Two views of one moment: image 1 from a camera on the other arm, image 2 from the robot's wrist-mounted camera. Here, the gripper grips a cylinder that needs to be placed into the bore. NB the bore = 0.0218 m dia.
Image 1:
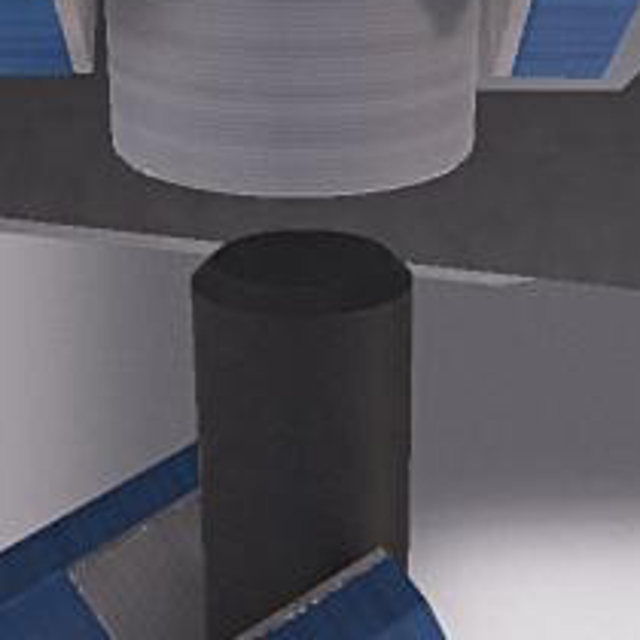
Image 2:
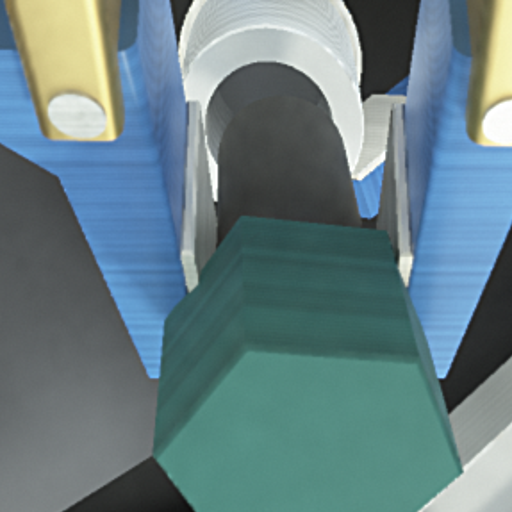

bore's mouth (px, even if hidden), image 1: (293, 141)
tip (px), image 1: (302, 256)
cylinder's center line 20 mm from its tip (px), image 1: (304, 453)
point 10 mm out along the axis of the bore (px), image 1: (293, 246)
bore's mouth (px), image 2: (269, 131)
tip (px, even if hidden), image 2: (281, 157)
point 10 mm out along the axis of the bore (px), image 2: (269, 156)
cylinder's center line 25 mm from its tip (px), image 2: (289, 234)
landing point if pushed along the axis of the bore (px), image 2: (281, 131)
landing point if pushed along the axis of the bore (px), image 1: (302, 148)

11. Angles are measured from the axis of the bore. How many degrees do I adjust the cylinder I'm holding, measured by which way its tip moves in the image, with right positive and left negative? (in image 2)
2°

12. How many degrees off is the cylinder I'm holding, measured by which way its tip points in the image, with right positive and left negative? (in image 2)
-2°

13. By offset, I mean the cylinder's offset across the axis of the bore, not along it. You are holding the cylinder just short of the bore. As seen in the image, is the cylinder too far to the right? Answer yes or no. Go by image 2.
Yes

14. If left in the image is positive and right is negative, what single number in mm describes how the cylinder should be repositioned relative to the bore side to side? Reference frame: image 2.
+2.0 mm
